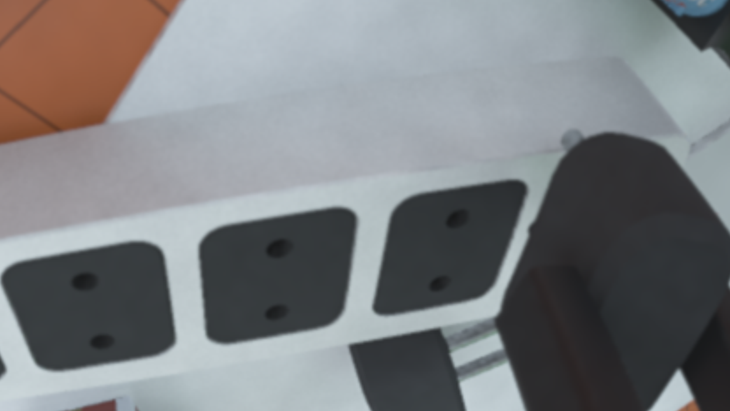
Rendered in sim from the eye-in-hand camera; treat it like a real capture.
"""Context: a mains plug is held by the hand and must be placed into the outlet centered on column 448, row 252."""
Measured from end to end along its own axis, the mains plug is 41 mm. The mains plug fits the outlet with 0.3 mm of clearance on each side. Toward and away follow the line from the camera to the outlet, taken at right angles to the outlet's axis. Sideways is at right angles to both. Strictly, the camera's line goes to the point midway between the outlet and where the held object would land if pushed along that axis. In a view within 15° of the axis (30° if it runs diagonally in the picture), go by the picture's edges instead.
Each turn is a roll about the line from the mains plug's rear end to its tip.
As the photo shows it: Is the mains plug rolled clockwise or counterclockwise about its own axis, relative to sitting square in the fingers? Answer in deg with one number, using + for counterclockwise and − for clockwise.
2.9
